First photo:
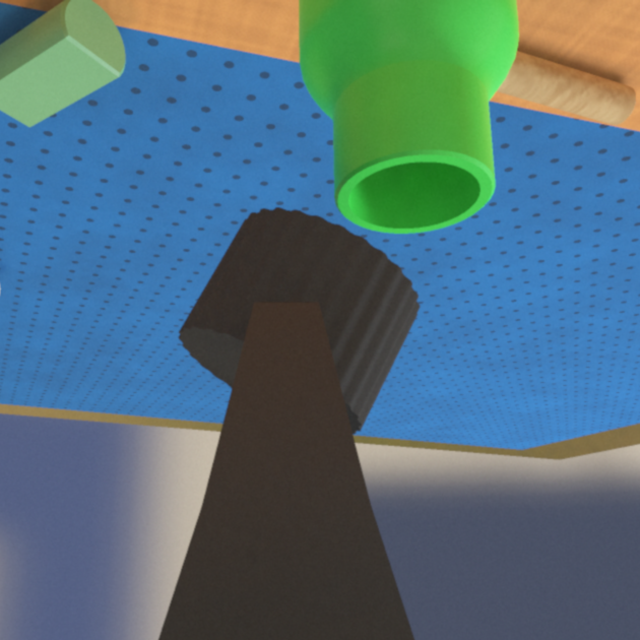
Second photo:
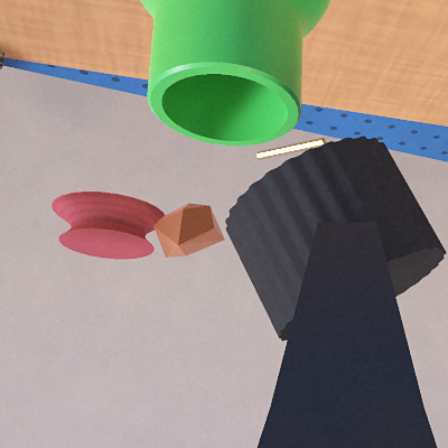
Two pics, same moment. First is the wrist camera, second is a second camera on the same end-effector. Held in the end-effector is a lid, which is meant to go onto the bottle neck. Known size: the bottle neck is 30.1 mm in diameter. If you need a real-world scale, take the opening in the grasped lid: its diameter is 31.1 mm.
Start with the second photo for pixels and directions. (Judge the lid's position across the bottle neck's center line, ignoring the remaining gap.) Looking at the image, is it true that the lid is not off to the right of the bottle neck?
No
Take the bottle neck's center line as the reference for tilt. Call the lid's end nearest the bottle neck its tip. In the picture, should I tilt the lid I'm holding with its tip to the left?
No
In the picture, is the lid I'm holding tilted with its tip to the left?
Yes
